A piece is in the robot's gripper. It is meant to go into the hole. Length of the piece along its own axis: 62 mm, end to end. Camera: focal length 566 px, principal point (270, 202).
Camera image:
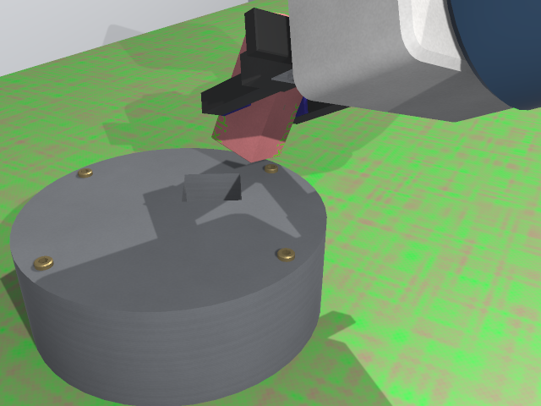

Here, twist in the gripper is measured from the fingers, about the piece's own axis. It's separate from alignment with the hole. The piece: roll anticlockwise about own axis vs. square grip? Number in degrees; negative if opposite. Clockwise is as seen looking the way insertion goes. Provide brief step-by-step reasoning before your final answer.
Across its tip, its midline runs from (227, 135) to (265, 159)
Square in the fingers, that would run from (233, 135) to (259, 160)
So it's rolled about 21° anticlockwise
Final answer: +21
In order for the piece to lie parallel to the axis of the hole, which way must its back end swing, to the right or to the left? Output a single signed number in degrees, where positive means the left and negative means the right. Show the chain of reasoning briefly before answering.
Tip at (246, 147)
20 mm back along its center line: (259, 109)
If it were straight, that would be at (245, 107)
The difference has a component of 14.2 px to the right
At about 2.14 px/mm, that's 14.2 / 2.14 = 6.6 mm
Its back end leans asin(6.6 / 20) = 19° that way, so its tip points to the left
Final answer: +19
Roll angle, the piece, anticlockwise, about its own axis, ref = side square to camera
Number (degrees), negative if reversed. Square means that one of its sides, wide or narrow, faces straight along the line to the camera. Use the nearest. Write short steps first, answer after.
Across its tip, its midline runs from (227, 135) to (265, 159)
Square to the camera, that would run from (221, 138) to (270, 156)
So it's rolled about 30° clockwise
Final answer: -30
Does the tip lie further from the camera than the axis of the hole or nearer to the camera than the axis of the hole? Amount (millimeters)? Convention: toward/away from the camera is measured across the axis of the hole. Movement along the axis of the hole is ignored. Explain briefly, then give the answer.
Tip at (246, 147), hole at (212, 186)
Gap along the axis ≈ 12.8 mm
Pushed straight in, it lands at (246, 170)
Its miss has a component of 15.2 px further from the camera
Scale that way ≈ 0.95 px/mm
Offset = 15.2 / 0.95 = 16.0 mm
Final answer: Further, 16.0 mm
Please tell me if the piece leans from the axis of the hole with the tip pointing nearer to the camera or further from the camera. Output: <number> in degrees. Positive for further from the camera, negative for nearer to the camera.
-1
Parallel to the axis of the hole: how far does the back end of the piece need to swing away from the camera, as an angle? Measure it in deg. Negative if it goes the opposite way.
-1
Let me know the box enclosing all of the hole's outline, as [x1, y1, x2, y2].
[181, 173, 241, 201]
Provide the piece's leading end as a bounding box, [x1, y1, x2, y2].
[211, 132, 279, 163]
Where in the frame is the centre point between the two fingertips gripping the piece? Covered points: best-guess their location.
(250, 109)
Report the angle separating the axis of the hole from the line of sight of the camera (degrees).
62 deg
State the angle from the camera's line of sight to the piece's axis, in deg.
69 deg
